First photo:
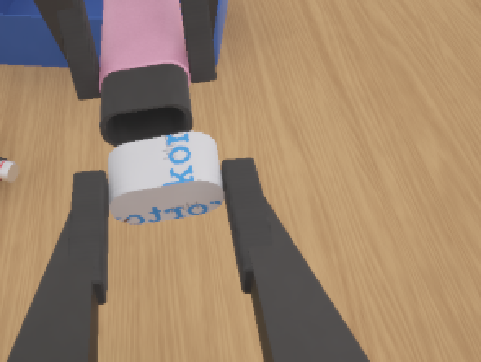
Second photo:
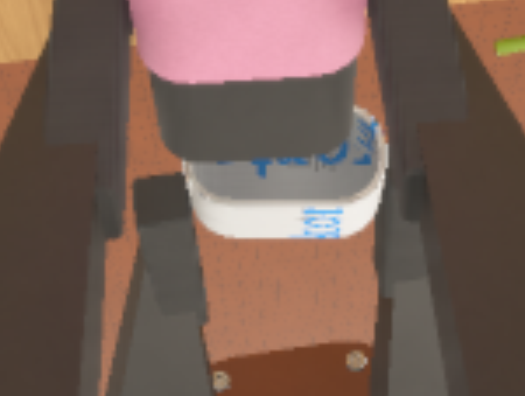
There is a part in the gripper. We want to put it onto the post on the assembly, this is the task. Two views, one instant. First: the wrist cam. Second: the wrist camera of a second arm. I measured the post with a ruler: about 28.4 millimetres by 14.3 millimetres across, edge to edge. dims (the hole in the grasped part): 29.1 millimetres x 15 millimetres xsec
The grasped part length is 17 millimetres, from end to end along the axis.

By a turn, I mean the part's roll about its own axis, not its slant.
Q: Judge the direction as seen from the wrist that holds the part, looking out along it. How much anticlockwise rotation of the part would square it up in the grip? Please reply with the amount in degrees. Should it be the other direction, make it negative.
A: -9
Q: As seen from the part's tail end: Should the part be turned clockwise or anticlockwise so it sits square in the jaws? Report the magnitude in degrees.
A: Clockwise, 9°
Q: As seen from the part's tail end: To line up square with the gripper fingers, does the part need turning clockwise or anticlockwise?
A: Clockwise
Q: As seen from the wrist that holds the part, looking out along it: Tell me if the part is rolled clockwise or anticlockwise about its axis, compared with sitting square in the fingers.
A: Anticlockwise
